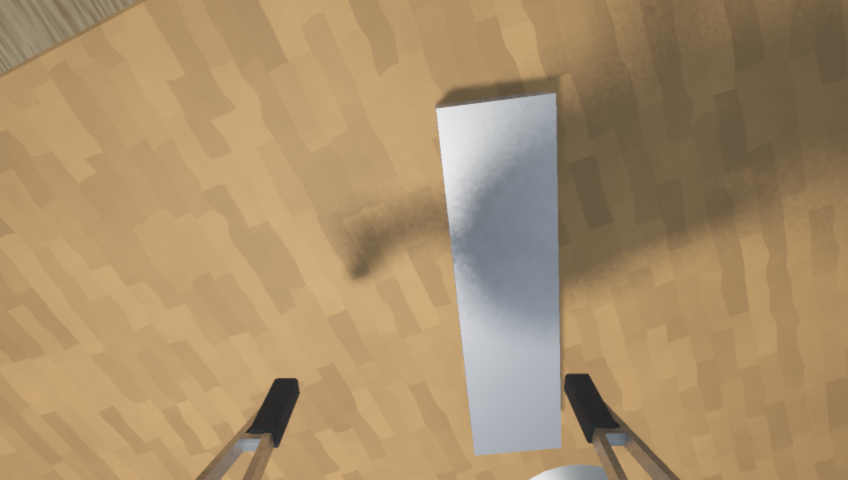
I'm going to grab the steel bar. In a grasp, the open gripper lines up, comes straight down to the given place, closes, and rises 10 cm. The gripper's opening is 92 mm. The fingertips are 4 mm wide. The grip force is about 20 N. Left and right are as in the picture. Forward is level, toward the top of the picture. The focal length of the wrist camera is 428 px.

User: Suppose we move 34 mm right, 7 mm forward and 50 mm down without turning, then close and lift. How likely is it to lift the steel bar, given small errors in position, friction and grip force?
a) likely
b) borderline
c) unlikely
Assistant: a
